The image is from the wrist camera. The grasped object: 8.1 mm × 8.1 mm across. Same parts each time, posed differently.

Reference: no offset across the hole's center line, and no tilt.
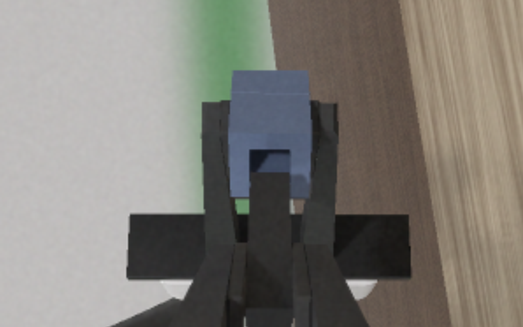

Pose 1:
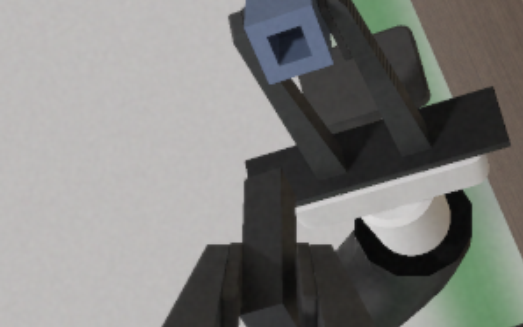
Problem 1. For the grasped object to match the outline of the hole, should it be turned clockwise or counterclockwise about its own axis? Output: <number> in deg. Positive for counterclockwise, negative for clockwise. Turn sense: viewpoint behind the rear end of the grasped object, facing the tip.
-2
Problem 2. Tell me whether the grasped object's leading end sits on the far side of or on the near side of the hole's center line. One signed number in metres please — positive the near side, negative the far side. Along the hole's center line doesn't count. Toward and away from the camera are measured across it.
-0.0053
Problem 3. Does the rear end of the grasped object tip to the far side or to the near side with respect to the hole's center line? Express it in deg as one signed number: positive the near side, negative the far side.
0
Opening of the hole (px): (289, 46)
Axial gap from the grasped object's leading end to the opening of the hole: 0.0479 m

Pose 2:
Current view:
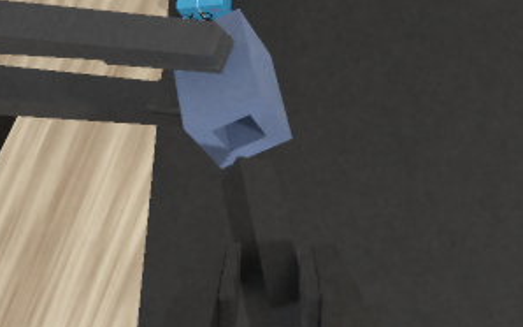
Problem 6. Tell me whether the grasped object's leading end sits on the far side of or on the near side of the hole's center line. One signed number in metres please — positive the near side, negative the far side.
+0.0015
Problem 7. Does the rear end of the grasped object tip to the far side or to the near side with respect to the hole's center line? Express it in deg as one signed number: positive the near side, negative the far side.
+1
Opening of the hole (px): (239, 133)
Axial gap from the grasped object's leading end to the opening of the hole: 0.0107 m

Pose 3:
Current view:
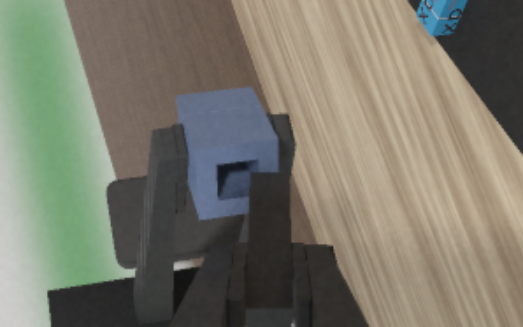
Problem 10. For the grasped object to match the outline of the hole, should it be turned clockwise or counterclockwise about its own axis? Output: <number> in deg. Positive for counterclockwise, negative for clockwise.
0
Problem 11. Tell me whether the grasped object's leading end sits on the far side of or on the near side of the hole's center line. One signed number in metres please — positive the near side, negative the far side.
-0.0027
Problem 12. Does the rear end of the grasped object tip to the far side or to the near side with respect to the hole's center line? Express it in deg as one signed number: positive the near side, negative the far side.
-2
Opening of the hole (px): (238, 180)
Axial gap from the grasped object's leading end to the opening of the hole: 0.0029 m
